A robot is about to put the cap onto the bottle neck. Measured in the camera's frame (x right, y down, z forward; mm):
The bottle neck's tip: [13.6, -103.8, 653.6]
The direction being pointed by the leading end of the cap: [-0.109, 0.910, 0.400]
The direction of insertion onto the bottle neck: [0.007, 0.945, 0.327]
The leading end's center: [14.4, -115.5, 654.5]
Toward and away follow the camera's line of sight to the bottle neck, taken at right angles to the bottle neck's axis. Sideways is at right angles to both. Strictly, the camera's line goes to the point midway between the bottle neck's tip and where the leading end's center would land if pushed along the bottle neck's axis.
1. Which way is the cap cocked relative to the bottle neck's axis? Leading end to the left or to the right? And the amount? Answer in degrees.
left, 6.8 deg
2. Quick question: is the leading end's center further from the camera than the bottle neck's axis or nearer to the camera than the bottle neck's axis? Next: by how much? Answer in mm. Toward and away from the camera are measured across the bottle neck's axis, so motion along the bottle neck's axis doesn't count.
further, 4.7 mm
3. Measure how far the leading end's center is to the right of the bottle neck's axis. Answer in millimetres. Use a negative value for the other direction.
+0.7
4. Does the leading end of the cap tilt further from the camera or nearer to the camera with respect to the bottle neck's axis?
further
